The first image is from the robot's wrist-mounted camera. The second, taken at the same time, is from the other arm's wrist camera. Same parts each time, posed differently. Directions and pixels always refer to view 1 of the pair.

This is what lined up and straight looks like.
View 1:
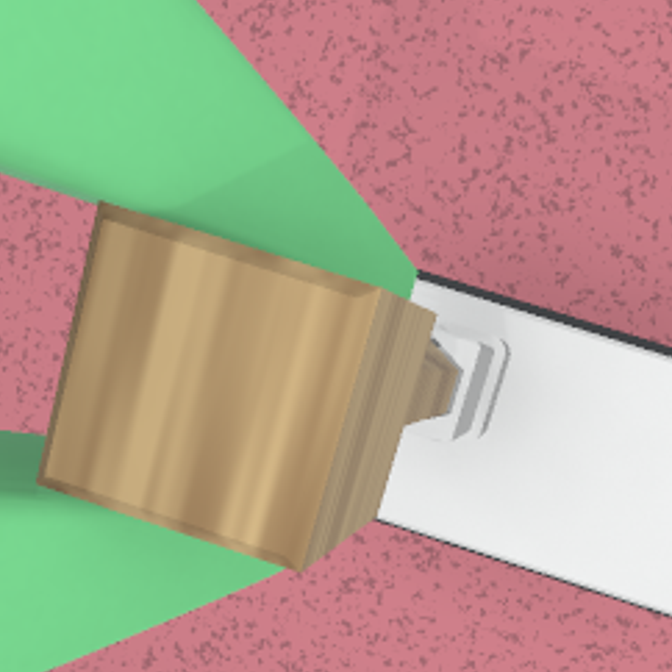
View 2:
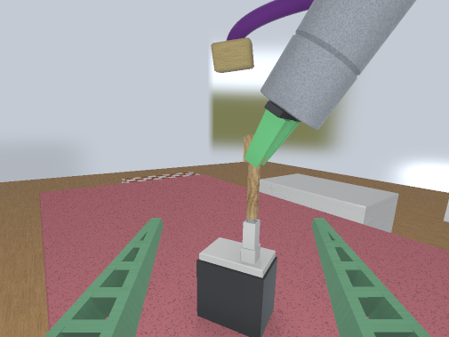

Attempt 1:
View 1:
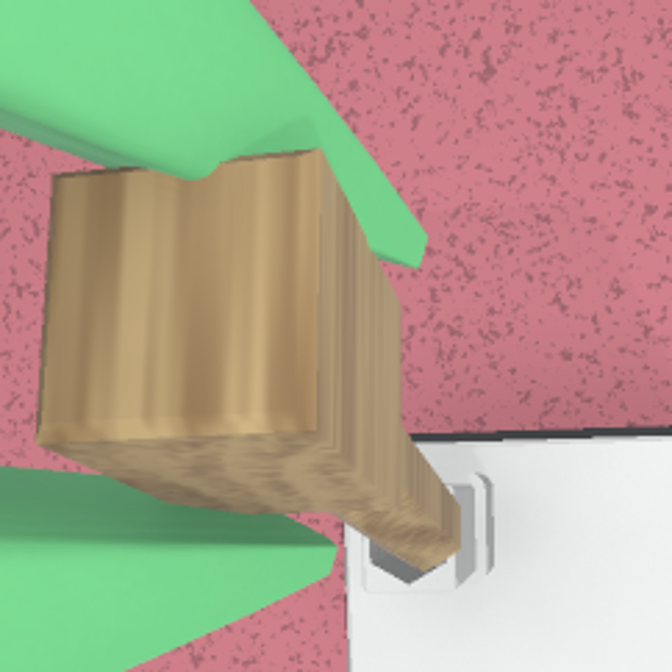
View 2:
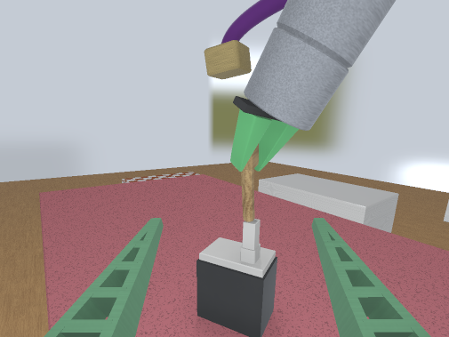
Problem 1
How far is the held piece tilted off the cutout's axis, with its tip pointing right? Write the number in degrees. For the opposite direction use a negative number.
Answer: 1.3
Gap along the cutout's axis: 2.2 mm
